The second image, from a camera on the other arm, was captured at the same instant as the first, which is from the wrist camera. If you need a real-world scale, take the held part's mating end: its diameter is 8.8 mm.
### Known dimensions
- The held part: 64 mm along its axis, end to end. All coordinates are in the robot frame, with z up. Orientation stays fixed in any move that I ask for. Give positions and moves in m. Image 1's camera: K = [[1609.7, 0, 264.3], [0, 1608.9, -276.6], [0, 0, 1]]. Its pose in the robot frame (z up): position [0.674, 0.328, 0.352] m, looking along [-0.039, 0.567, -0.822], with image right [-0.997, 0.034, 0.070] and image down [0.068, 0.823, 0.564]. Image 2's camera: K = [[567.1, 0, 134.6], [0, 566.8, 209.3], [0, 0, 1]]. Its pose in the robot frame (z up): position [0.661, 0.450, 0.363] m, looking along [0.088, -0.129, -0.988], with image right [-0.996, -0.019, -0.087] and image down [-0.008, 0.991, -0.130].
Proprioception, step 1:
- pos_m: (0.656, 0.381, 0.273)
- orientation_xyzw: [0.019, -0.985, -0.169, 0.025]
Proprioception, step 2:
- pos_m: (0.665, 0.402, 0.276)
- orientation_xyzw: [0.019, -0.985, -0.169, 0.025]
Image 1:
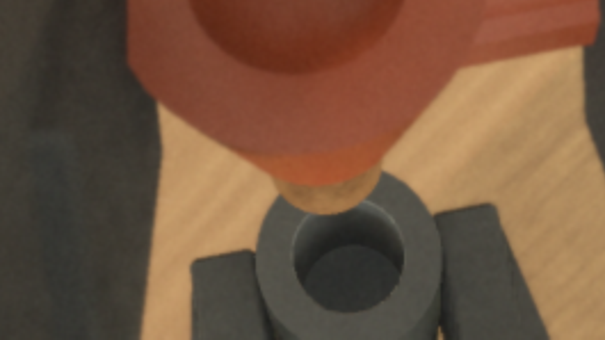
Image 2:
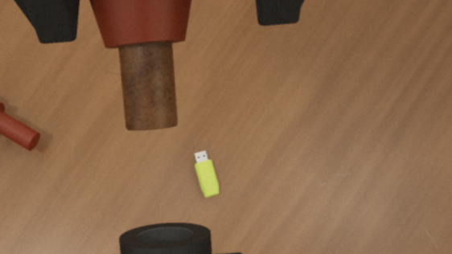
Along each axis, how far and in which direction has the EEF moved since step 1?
(0.009, 0.021, 0.003)
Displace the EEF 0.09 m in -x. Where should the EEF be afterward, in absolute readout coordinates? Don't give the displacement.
(0.575, 0.402, 0.276)
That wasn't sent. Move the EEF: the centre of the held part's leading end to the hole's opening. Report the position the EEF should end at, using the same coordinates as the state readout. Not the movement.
(0.663, 0.420, 0.272)
